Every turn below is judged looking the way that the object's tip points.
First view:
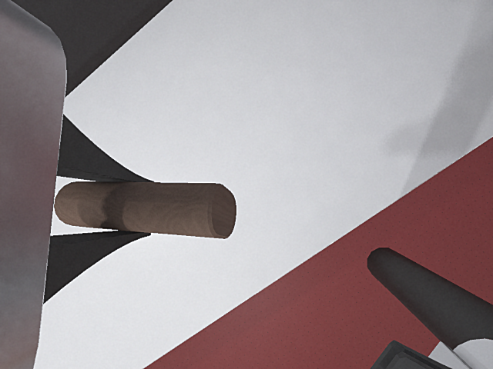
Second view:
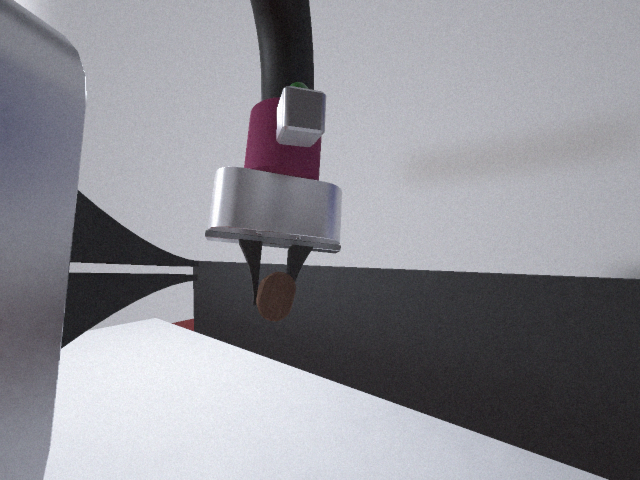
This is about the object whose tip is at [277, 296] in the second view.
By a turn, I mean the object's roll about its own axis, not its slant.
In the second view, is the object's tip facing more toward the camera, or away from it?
toward
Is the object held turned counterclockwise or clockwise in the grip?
counterclockwise
